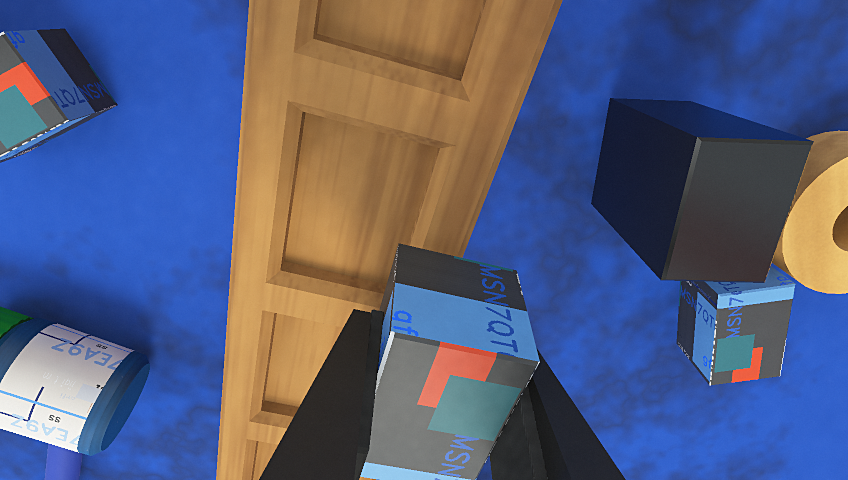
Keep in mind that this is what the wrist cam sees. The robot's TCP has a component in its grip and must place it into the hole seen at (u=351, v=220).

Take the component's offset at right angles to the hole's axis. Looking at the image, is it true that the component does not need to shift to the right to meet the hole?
Yes
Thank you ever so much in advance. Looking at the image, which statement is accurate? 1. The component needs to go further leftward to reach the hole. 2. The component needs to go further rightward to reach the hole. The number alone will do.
1
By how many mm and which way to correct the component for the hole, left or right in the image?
16.2 mm left
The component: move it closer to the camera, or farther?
Closer
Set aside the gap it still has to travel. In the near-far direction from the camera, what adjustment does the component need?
Move it nearer the camera.
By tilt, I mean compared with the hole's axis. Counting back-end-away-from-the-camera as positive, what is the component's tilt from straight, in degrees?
-3 degrees
